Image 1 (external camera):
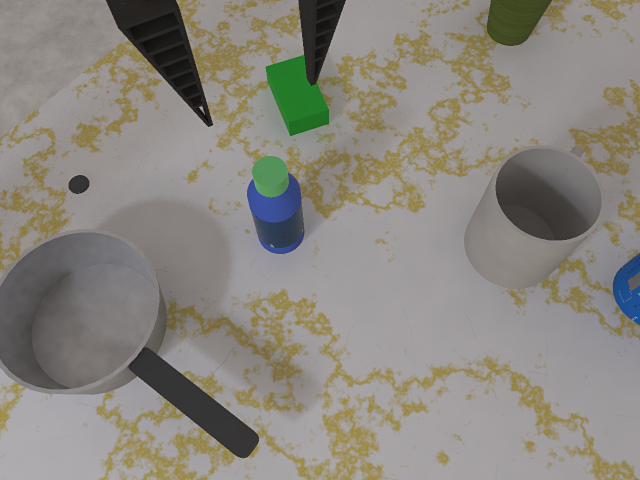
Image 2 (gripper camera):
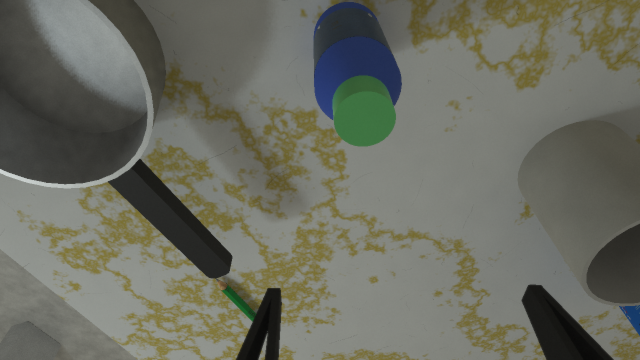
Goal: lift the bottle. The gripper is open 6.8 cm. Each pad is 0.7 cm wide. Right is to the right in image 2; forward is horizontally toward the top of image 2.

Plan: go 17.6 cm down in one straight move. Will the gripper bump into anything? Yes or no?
No
